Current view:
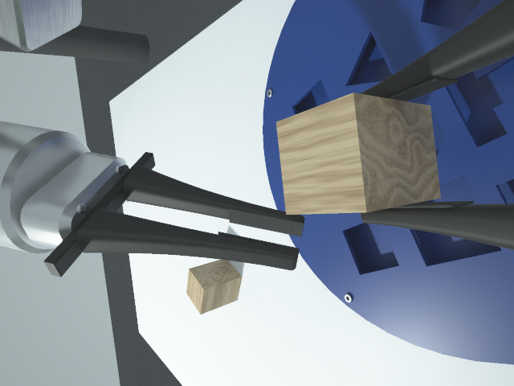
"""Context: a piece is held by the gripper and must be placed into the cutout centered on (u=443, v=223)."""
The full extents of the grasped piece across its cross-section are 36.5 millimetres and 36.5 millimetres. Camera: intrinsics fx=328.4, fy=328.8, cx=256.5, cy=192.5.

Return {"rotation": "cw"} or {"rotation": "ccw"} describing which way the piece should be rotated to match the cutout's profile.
{"rotation": "ccw"}
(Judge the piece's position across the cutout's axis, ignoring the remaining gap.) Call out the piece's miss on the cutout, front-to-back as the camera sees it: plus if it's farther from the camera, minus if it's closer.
-10 mm
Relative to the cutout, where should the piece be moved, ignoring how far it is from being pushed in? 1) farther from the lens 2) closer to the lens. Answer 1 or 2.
1
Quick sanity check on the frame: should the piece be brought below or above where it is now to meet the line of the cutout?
Below
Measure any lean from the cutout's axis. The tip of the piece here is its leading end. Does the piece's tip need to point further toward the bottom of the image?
No
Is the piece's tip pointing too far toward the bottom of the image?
Yes
